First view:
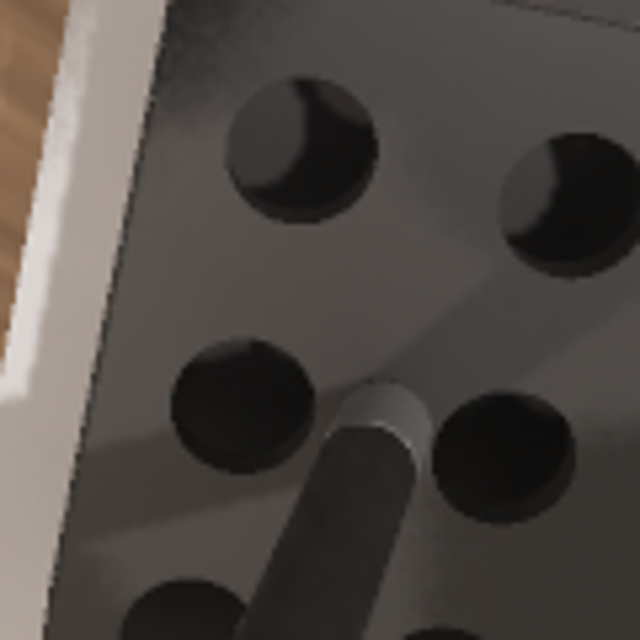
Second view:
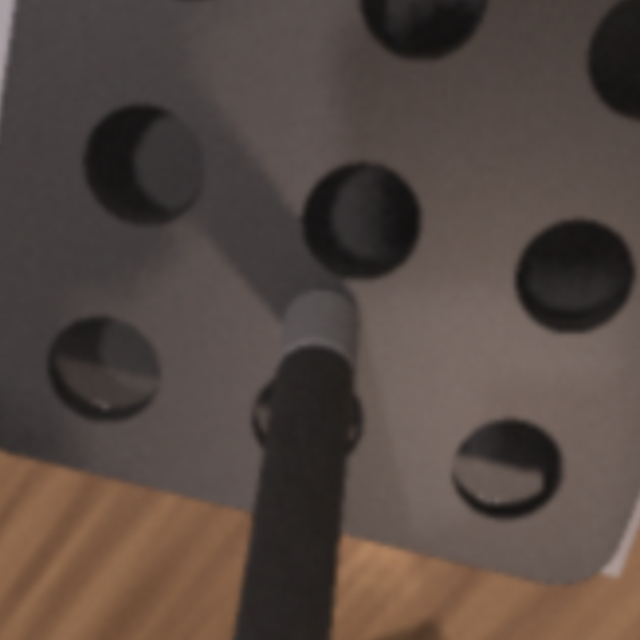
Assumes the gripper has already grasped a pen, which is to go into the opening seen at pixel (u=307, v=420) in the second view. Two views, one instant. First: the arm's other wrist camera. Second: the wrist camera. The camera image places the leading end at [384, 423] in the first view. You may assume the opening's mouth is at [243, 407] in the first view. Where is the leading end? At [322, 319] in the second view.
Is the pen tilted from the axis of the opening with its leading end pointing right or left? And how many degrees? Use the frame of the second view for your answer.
Right, 0.5°
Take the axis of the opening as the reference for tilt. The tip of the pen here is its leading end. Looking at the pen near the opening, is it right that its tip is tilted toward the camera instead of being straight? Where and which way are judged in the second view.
Yes
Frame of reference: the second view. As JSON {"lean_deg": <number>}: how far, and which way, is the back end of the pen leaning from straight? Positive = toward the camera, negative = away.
{"lean_deg": -11.9}
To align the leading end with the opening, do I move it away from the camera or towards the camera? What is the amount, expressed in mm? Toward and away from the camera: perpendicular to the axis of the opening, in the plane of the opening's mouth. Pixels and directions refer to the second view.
Away, 15 mm
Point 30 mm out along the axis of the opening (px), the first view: [245, 527]
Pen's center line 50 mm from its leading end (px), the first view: [301, 632]
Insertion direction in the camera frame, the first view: [0.03, -0.35, 0.94]
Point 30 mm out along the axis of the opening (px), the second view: [296, 524]
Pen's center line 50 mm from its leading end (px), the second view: [290, 575]
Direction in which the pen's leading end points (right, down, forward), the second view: [0.08, -0.66, 0.75]
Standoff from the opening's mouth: 1 mm
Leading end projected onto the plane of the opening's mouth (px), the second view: [323, 316]
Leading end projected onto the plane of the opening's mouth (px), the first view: [384, 420]
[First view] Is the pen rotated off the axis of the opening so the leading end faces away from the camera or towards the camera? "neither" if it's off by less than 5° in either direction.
neither
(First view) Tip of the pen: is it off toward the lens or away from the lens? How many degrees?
Away from the lens, 2.7°
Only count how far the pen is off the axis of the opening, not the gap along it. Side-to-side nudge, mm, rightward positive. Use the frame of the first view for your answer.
-14 mm
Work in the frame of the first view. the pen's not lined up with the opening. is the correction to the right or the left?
to the left
